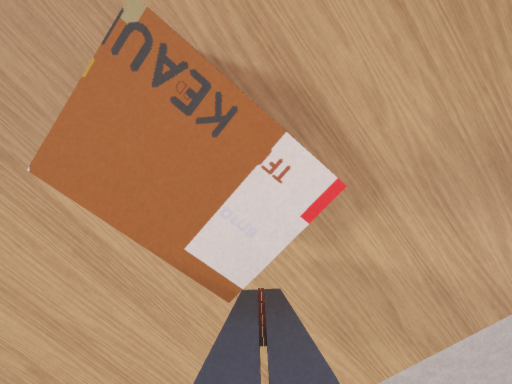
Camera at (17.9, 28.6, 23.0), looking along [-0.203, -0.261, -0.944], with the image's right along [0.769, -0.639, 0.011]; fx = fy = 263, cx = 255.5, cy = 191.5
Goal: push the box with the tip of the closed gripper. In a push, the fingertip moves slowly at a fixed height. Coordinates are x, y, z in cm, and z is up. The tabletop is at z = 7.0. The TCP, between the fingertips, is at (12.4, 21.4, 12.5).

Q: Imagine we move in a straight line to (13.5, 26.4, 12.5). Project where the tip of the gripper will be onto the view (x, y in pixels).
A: (207, 211)

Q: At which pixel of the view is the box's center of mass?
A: (209, 153)

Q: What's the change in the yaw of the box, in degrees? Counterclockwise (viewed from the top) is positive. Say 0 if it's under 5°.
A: -14

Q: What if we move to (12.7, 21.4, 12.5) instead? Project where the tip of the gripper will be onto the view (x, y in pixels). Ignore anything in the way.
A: (266, 292)

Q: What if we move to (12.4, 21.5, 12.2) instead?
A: (260, 290)

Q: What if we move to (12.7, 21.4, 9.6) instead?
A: (262, 258)

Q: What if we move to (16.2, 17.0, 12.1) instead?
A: (371, 303)
